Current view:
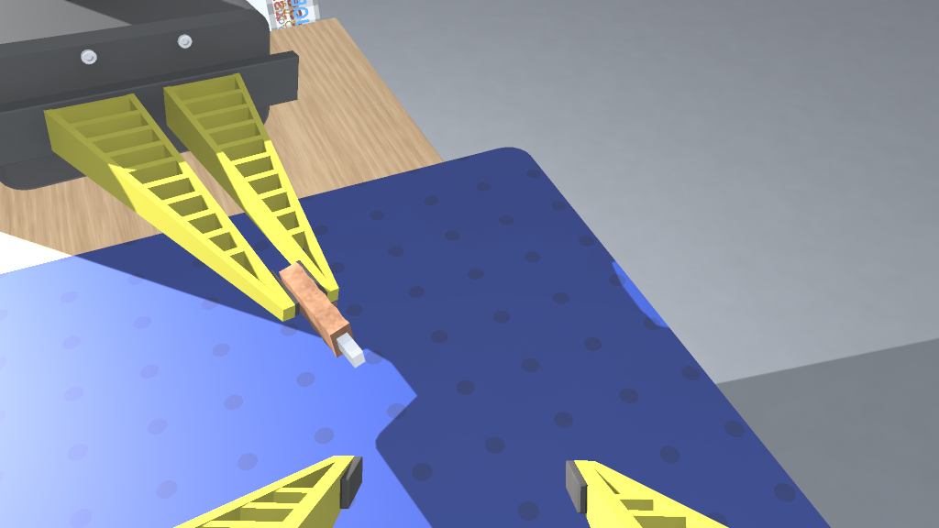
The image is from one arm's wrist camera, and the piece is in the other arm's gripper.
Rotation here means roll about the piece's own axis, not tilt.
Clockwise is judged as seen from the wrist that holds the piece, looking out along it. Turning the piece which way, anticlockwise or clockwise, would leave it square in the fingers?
anticlockwise
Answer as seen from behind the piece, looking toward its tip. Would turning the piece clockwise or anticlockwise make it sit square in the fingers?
anticlockwise
